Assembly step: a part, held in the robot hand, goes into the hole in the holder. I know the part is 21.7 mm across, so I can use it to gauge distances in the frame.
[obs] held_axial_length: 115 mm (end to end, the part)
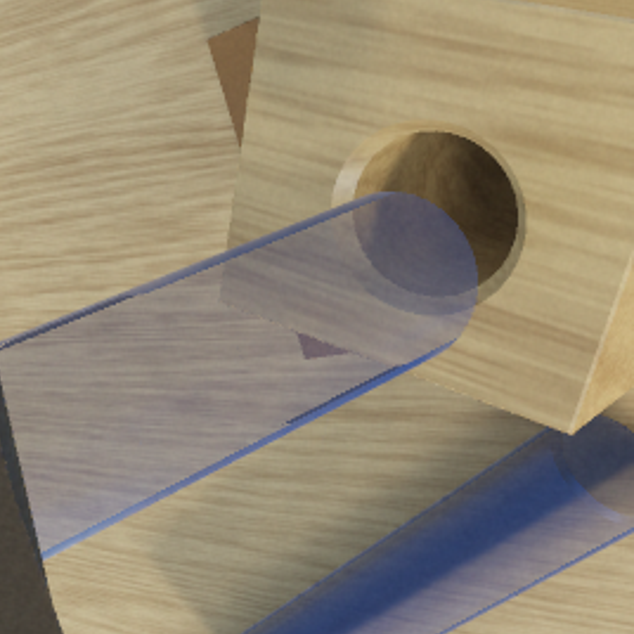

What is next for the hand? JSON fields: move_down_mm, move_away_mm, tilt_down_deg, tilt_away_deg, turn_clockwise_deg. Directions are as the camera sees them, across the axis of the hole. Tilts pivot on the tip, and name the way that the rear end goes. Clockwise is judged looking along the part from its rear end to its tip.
{"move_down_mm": -4.5, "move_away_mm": 3.1, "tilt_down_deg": 4, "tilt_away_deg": 1, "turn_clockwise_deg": 0}
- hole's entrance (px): x=422, y=220
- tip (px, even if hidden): x=394, y=278
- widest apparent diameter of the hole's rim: 169 px
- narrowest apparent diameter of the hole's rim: 161 px
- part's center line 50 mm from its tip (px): x=116, y=405
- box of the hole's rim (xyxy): [344, 135, 508, 301]

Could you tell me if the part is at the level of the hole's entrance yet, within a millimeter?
no
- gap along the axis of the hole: 15.0 mm
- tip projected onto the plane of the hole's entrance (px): x=460, y=239
